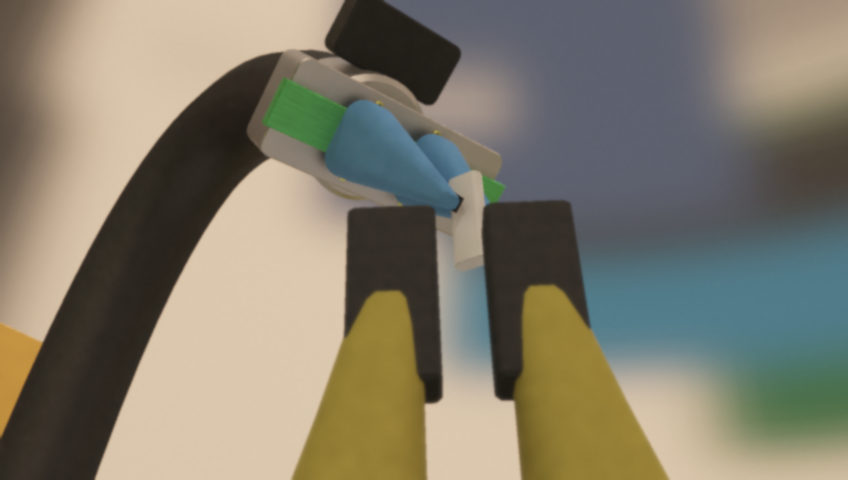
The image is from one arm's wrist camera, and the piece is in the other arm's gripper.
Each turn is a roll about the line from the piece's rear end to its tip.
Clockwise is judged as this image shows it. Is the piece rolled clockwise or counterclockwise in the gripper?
clockwise
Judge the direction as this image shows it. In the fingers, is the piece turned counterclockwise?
no
